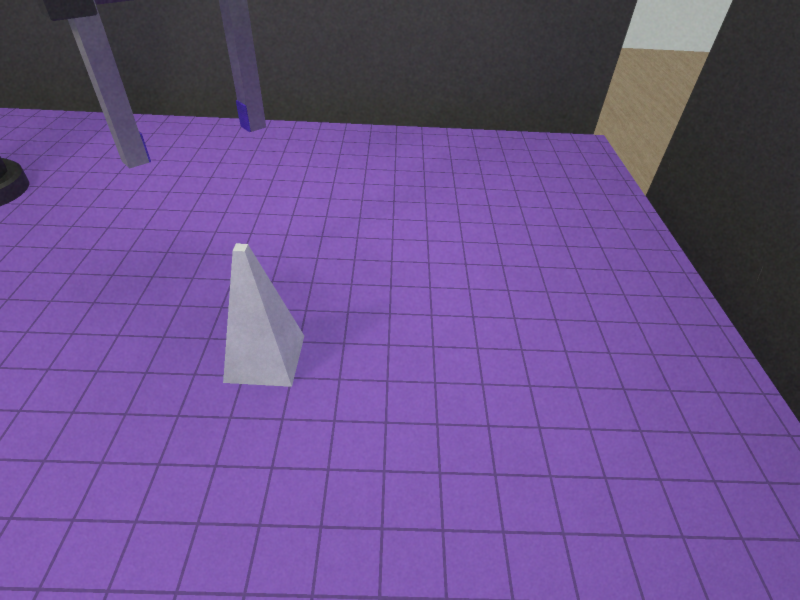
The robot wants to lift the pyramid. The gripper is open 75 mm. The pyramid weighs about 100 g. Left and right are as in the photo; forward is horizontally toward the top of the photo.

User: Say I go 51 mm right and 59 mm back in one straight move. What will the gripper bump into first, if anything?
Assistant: Nothing
